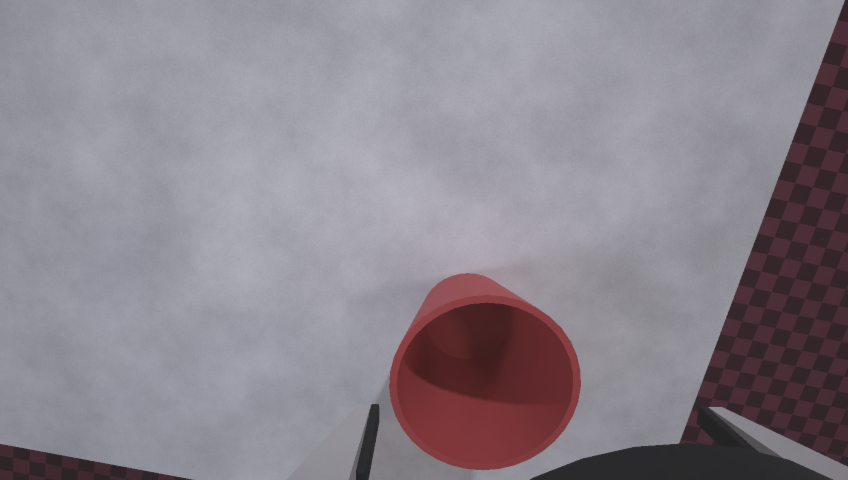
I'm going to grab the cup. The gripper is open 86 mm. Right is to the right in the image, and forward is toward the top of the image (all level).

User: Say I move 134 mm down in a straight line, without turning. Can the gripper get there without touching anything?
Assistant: No.
